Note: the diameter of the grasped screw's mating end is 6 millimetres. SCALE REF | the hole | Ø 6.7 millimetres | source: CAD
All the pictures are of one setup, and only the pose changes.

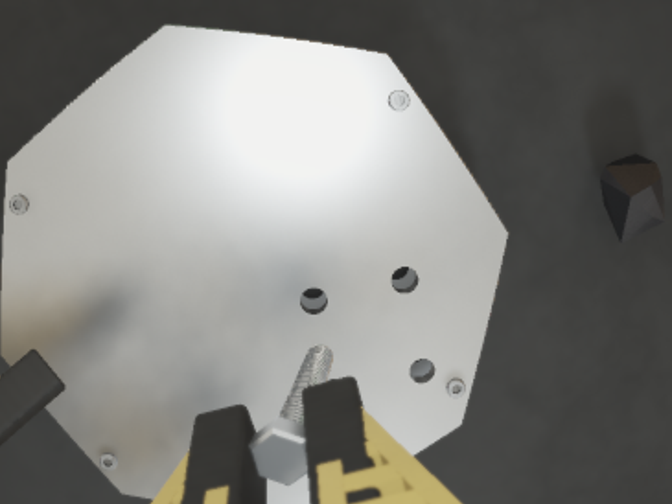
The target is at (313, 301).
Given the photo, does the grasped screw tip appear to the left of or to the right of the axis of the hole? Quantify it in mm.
0 mm

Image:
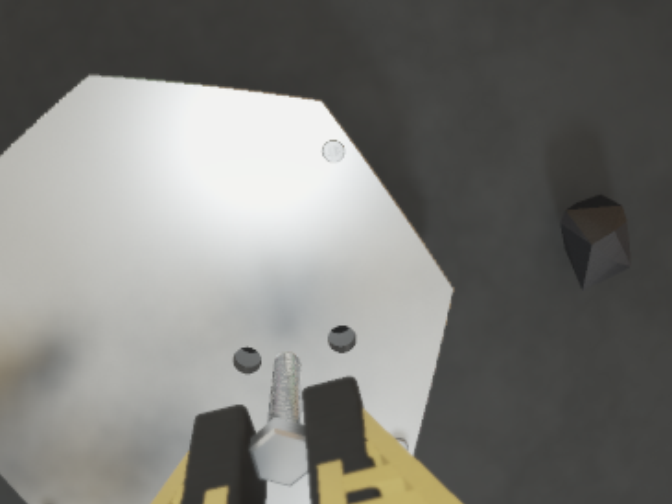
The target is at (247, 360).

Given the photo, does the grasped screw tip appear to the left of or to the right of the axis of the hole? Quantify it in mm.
9 mm right

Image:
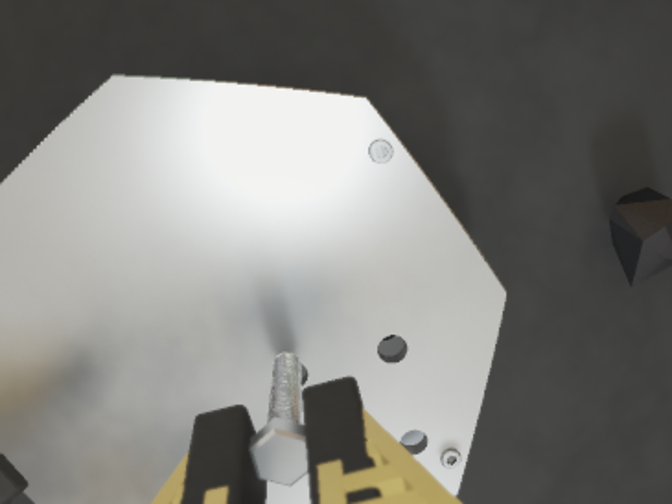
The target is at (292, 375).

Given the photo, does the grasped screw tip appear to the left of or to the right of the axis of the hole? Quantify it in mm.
1 mm left

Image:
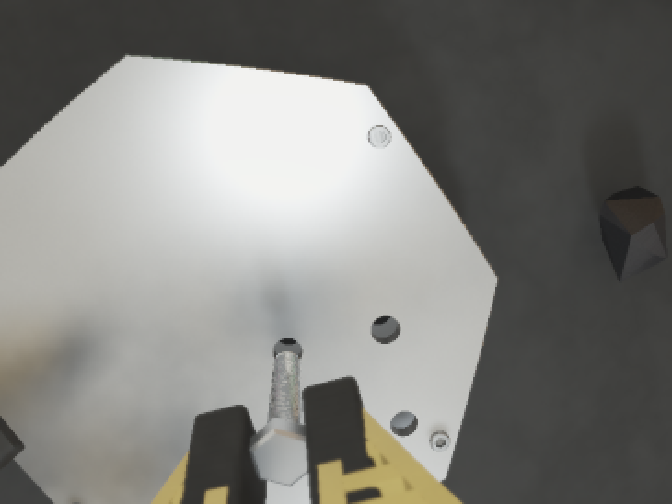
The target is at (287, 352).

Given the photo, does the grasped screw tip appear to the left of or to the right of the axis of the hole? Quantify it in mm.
0 mm
